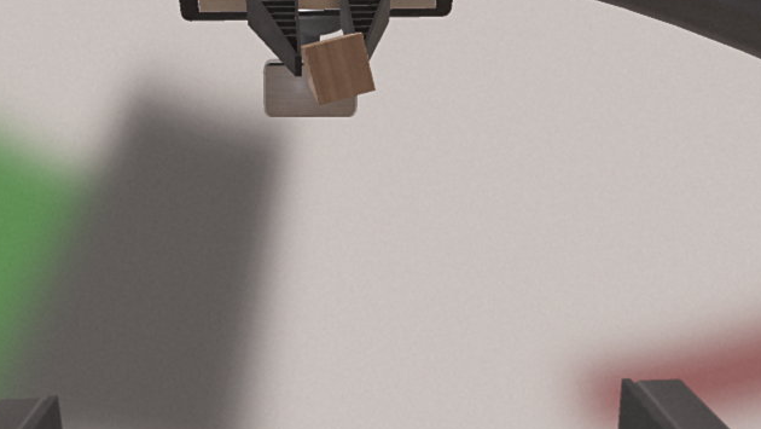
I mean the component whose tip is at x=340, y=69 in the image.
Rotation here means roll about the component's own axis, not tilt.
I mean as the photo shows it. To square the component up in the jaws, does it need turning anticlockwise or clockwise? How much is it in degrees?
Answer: Clockwise, 13°
